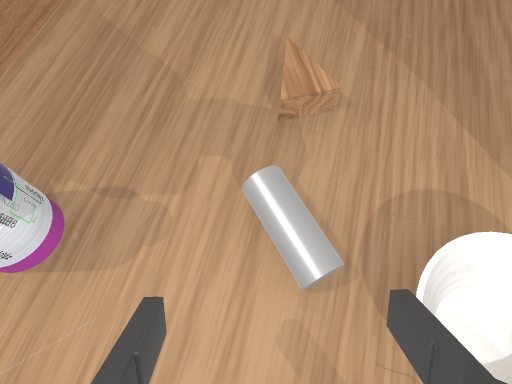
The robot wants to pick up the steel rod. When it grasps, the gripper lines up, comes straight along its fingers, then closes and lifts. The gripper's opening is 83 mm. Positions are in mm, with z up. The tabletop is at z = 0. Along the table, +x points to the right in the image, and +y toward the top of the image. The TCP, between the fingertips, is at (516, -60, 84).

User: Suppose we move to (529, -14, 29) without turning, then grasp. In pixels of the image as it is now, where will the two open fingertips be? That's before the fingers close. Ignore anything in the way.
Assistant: (219, 238) and (360, 234)

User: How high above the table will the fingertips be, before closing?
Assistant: 29 mm

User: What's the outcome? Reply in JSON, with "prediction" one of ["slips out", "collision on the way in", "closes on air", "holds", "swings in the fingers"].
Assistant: {"prediction": "slips out"}

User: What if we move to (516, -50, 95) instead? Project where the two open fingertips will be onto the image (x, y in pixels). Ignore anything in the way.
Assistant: (161, 282) and (394, 275)

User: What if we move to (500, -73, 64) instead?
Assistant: (134, 352) and (336, 345)
